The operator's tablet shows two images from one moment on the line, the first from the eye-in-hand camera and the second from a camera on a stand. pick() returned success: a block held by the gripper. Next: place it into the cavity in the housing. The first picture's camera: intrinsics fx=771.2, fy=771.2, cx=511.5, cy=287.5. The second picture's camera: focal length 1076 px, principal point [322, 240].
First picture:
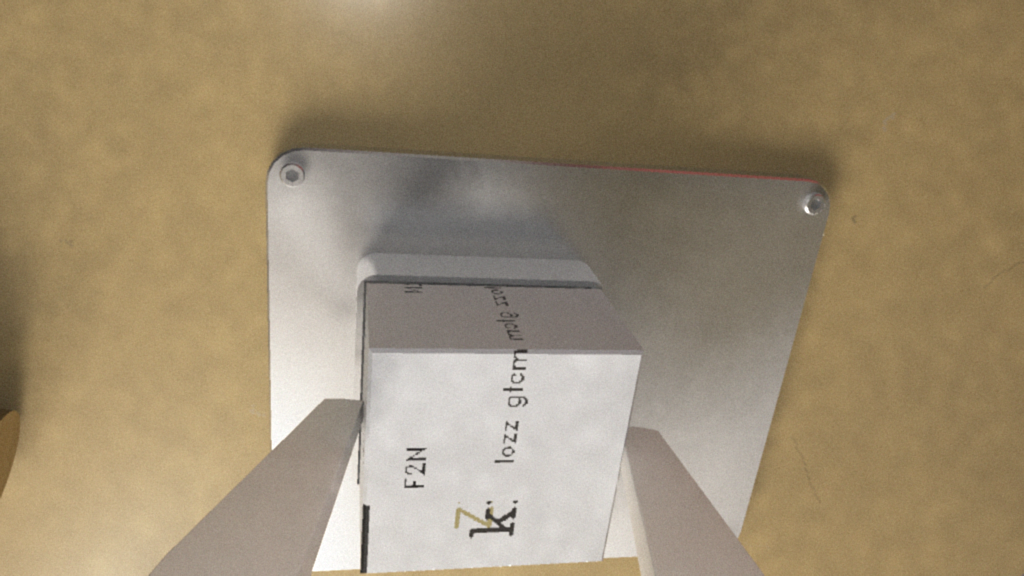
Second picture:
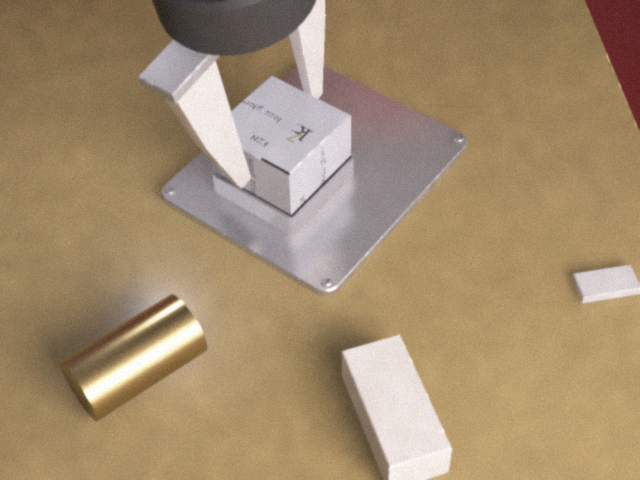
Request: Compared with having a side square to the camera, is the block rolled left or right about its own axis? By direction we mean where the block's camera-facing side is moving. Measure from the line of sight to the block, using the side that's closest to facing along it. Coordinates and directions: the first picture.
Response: right
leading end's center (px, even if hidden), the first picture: [476, 387]
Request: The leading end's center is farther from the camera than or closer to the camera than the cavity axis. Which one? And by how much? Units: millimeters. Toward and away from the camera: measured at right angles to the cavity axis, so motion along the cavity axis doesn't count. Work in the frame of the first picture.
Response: 1 mm closer
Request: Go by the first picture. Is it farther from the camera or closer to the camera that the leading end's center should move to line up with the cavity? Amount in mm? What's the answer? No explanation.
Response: 1 mm farther
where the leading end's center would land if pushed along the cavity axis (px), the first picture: [476, 386]
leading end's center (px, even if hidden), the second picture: [282, 163]
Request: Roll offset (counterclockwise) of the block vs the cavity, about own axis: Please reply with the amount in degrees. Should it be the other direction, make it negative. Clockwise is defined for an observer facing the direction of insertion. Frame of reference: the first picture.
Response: 0
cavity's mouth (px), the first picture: [476, 388]
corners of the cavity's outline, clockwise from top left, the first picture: [364, 280], [602, 287], [570, 479], [357, 484]
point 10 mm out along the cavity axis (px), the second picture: [282, 150]
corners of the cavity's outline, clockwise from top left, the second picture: [212, 173], [275, 115], [352, 156], [292, 217]
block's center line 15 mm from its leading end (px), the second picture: [281, 142]
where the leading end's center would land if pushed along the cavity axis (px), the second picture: [282, 164]
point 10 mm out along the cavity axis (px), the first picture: [482, 413]
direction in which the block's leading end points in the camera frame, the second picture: [0.01, 0.64, 0.77]
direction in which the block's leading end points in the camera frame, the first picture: [-0.18, -0.40, 0.90]
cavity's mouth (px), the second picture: [283, 164]
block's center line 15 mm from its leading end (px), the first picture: [486, 425]
